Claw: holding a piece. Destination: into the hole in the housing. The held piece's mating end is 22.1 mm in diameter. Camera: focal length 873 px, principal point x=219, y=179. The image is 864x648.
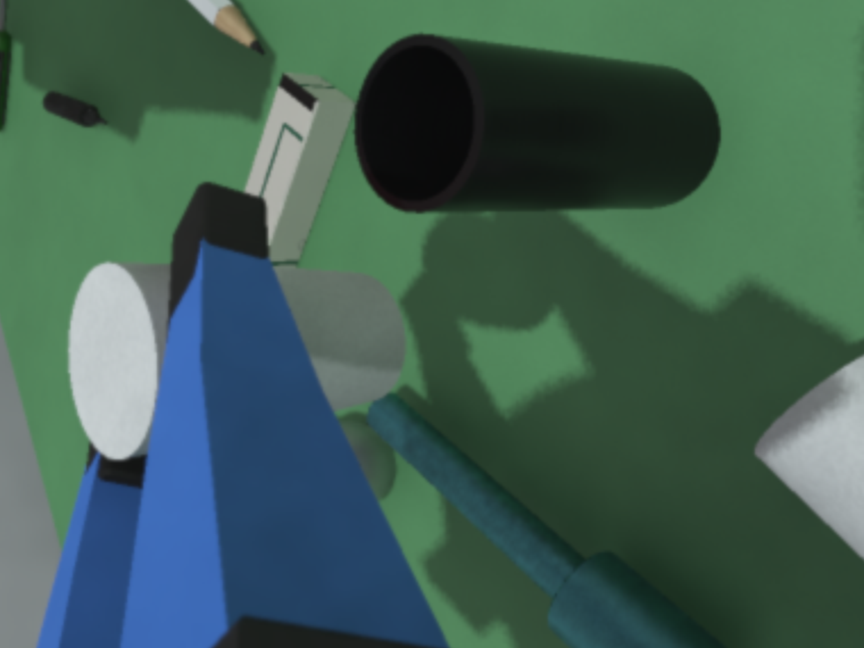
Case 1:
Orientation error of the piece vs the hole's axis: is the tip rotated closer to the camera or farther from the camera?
farther

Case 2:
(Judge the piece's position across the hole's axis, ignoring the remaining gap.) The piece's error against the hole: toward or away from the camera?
Away

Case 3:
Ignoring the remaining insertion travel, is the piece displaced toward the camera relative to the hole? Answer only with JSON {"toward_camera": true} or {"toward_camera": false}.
{"toward_camera": false}

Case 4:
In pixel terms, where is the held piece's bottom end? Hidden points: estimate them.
x=359, y=336

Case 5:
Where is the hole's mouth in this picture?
x=413, y=123

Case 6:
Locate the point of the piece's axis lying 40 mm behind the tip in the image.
x=116, y=358

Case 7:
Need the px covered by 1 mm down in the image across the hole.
6.9

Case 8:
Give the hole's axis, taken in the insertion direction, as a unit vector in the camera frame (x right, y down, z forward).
[0.84, 0.01, 0.54]

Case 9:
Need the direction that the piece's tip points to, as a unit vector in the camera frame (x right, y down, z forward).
[0.83, 0.03, 0.56]

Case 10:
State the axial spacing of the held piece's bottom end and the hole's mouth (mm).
4 mm

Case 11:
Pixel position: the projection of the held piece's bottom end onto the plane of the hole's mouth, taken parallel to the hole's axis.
x=381, y=333

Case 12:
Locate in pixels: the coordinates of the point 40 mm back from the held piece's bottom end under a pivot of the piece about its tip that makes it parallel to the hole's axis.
x=112, y=365
